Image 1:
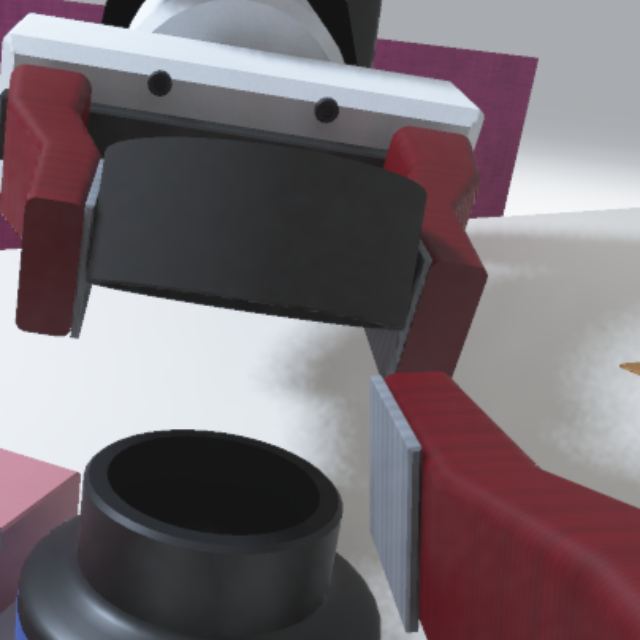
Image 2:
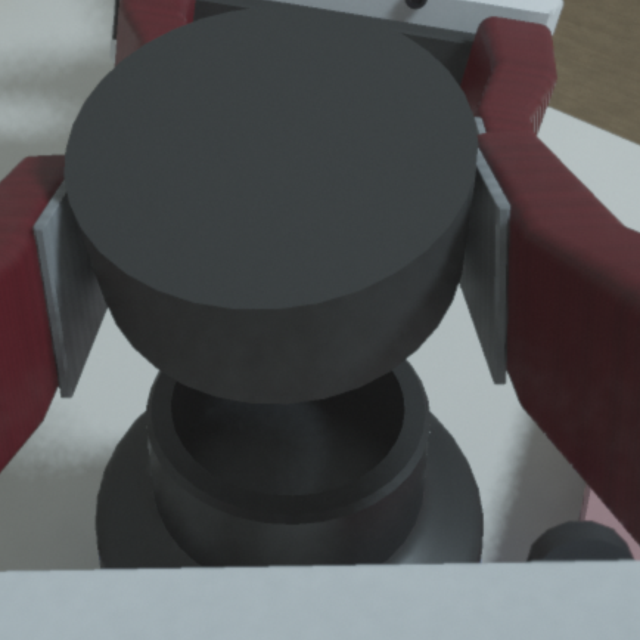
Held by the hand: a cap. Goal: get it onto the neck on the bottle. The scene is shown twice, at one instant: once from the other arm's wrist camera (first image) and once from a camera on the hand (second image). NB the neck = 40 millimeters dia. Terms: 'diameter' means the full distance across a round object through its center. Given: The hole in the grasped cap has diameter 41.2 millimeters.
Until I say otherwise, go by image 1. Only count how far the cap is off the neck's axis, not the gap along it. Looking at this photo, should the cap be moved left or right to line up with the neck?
It should be moved left.
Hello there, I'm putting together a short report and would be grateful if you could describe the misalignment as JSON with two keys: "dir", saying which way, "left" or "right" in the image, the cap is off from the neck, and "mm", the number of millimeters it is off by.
{"dir": "right", "mm": 1}
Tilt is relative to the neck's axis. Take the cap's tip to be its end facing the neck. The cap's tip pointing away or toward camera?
toward
